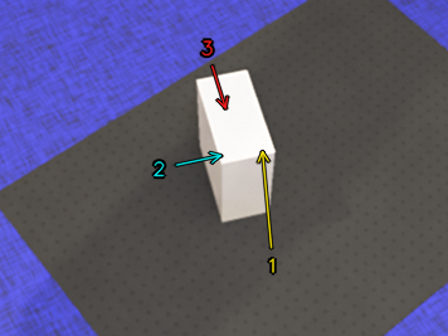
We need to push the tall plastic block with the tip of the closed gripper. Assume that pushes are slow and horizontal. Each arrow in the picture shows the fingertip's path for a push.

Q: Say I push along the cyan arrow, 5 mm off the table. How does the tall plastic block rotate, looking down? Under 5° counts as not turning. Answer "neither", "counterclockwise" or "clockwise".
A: clockwise
